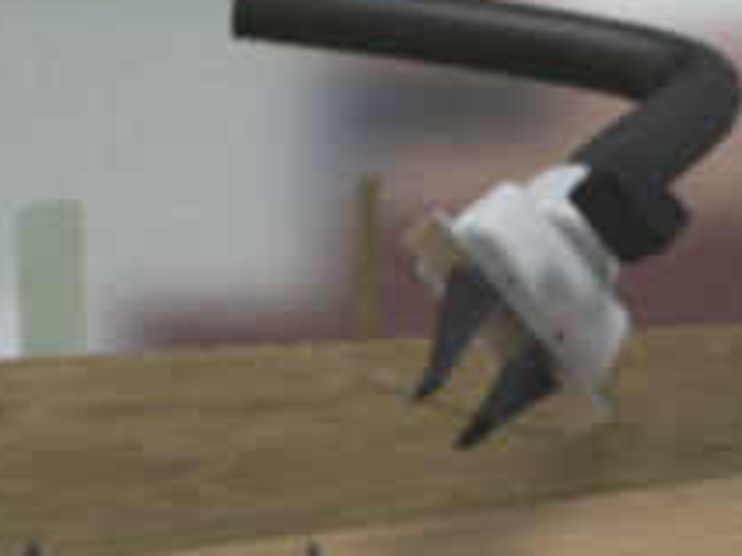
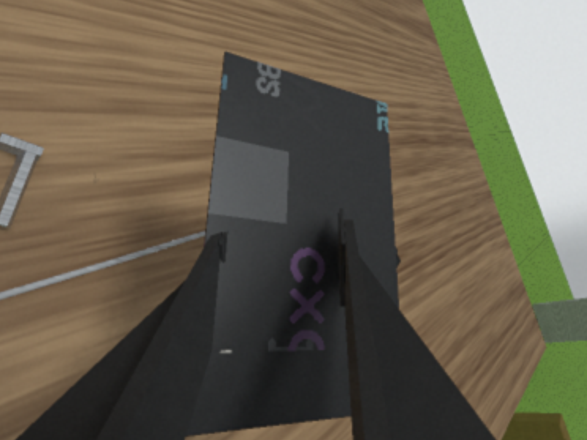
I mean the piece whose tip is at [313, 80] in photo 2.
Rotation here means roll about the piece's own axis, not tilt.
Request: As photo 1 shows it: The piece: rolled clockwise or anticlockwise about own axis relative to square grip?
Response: anticlockwise
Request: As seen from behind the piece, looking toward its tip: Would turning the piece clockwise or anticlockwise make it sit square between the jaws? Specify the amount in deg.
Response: anticlockwise, 32 deg
